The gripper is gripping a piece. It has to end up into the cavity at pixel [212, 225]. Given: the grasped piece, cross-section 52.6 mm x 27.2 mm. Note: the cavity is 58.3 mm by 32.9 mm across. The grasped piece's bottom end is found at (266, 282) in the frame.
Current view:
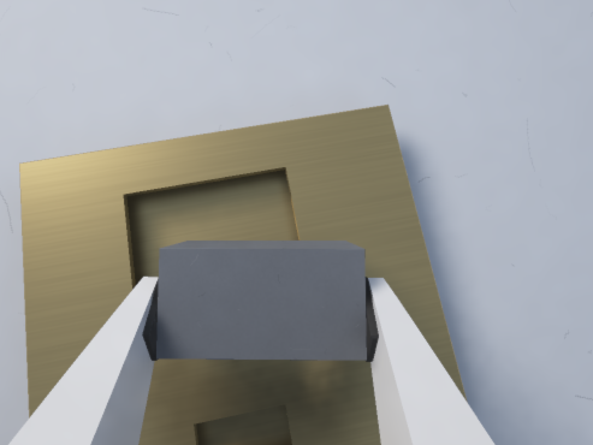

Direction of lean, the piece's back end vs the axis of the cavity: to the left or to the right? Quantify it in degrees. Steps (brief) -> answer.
Lower end at (266, 282)
30 mm back along its center line: (262, 300)
If it were straight, that would be at (268, 283)
The difference has a component of 6.4 px to the left
At about 3.83 px/mm, that's 6.4 / 3.83 = 1.7 mm
Its back end leans asin(1.7 / 30) = 3° that way, so its lower end points to the right
So: Left, 3 deg
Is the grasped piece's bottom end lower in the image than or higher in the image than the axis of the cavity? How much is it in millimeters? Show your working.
Lower end at (266, 282), cavity at (212, 225)
Gap along the axis ≈ 3.5 mm
Pushed straight in, it lands at (266, 282)
Its miss has a component of 56.2 px toward the bottom of the picture
Scale that way ≈ 2.97 px/mm
Offset = 56.2 / 2.97 = 18.9 mm
So: Lower, 18.9 mm
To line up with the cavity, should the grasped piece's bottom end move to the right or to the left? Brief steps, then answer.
Lower end at (266, 282), cavity at (212, 225)
Gap along the axis ≈ 3.5 mm
Pushed straight in, it lands at (266, 282)
Its miss has a component of 55.5 px to the right
Scale that way ≈ 2.92 px/mm
Offset = 55.5 / 2.92 = 19.0 mm
So: Left
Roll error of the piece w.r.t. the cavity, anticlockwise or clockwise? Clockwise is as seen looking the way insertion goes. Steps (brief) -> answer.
Across its lower end, its midline runs from (187, 281) to (346, 282)
Matched to the cavity, that would run from (188, 296) to (345, 267)
So it's rolled about 10° clockwise
So: Clockwise
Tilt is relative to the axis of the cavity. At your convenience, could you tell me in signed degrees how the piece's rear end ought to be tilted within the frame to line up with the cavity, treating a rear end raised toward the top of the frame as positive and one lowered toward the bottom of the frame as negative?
+8°
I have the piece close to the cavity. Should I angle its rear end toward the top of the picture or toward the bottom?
Top
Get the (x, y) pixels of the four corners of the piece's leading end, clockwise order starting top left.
(188, 240), (346, 240), (347, 325), (186, 324)
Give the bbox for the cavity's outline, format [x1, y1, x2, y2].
[123, 166, 303, 289]
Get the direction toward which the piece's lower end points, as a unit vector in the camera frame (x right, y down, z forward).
[0.02, 0.11, 0.99]
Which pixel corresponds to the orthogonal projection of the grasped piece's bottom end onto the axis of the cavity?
(211, 224)
